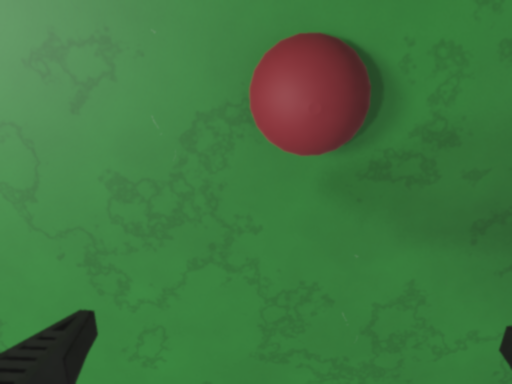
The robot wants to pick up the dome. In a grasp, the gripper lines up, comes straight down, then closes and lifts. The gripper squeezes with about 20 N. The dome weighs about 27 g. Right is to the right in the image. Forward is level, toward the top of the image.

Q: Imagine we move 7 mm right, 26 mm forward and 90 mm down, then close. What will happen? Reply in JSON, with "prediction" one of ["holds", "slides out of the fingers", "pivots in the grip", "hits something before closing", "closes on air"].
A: {"prediction": "slides out of the fingers"}
